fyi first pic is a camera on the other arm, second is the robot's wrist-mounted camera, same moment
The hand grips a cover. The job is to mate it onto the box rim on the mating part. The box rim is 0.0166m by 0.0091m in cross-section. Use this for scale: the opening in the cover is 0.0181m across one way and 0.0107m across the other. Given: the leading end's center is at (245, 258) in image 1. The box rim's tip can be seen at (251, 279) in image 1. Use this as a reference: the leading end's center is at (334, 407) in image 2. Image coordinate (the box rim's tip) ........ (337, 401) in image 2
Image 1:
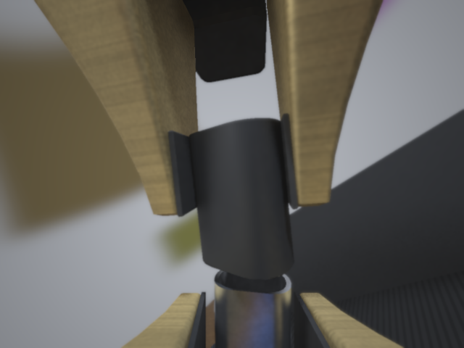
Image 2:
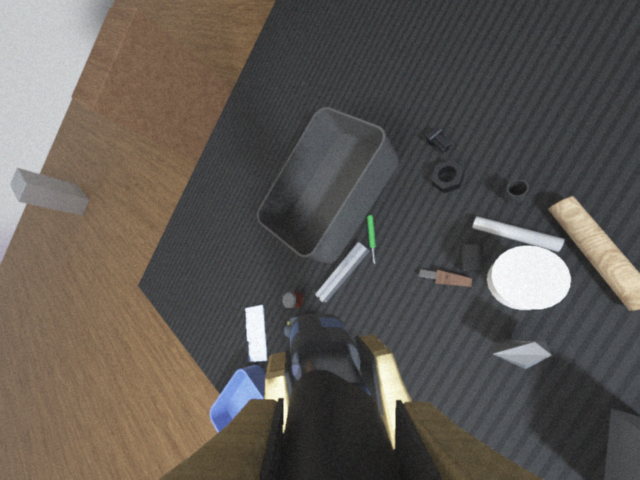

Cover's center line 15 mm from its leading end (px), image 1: (238, 192)
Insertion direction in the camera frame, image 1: [0.01, 1.00, 0.05]
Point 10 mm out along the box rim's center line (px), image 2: (346, 430)
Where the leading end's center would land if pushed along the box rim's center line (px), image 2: (331, 397)
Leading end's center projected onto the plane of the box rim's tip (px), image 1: (245, 275)
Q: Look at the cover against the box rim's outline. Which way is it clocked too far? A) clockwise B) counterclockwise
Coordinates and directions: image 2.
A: A
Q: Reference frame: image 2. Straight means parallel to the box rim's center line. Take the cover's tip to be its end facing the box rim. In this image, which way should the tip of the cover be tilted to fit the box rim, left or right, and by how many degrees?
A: Left, 5 degrees
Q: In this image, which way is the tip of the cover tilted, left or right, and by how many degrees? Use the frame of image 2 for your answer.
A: Right, 5 degrees
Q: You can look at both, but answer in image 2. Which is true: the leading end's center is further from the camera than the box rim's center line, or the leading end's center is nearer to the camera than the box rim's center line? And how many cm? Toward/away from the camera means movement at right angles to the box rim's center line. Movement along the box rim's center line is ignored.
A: 0.14 cm nearer
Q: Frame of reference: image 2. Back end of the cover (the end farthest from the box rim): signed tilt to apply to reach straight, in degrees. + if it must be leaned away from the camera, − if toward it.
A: 2°
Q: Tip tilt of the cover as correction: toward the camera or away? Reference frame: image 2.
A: As correction, the tip should be tilted 2° toward the camera.
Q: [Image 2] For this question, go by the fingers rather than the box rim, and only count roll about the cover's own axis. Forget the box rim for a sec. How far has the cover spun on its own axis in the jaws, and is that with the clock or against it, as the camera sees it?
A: 29 degrees with the clock
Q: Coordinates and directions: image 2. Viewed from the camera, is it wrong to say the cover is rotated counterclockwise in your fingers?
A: Yes
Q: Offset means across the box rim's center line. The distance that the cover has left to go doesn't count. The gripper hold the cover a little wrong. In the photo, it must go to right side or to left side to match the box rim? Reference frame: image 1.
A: Right side
